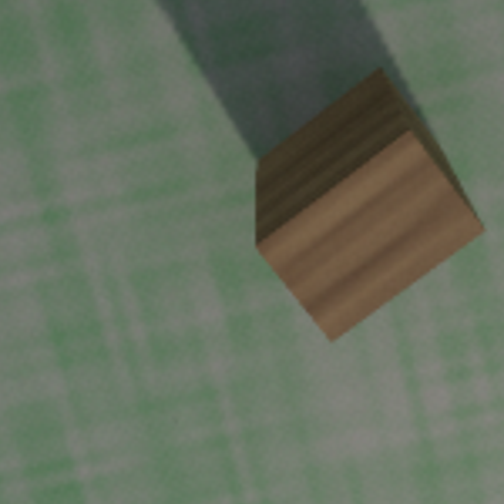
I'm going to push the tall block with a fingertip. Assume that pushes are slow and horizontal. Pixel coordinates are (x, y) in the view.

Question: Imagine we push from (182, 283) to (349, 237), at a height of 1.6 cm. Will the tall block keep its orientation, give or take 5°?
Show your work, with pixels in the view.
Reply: In the view, it goes mostly right.
The center of mass is at (358, 192). Projected to the push's height, it's at (352, 170).
The push's line passes below the center of mass.
Pushing right, below the center of mass, turns it counterclockwise.
Answer: No.
